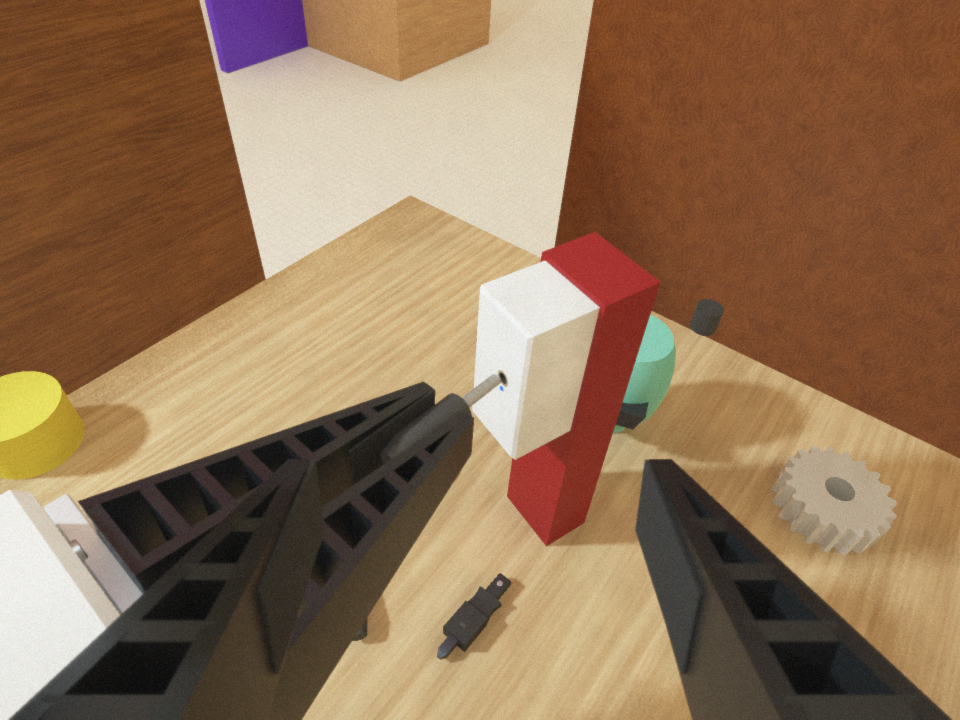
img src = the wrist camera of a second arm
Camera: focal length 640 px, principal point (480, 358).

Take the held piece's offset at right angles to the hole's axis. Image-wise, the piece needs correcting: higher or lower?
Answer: Lower

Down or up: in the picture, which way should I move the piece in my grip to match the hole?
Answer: down

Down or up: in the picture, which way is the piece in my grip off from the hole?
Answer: up

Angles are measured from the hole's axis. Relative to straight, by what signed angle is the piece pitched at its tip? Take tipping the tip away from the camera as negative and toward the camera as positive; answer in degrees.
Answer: -10°

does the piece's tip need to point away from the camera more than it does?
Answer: no

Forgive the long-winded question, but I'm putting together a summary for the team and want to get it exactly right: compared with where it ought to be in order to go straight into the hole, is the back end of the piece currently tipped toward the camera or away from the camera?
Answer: Toward

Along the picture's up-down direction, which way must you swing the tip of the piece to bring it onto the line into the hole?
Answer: Downward

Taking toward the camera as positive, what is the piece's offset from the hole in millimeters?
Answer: 13.1 mm

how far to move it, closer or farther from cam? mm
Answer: farther, 13.1 mm

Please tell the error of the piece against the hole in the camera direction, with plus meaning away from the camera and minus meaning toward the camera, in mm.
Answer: -13.1 mm
